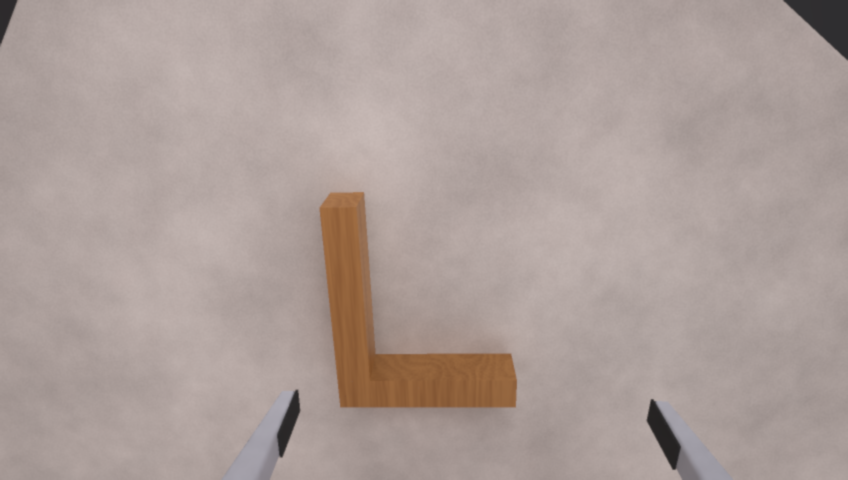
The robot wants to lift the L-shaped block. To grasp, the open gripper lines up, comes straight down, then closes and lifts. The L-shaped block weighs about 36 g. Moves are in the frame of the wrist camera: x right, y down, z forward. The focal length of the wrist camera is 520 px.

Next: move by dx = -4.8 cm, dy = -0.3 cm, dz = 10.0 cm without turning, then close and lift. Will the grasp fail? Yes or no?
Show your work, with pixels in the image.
Open fingertips: (249, 328) and (453, 333)
Their height above the table: 1.6 cm
Way in: clear.
The fingers overlap it by 0.7 cm from their tips.
Width at the pads: 1.4 cm
Once gripped, the pads press on it head-on.
Weight: about 36 g
Center of mass: (390, 335), 1.8 cm horizontally from the middle of where it's gripped
The pads can hold that.
Answer: No
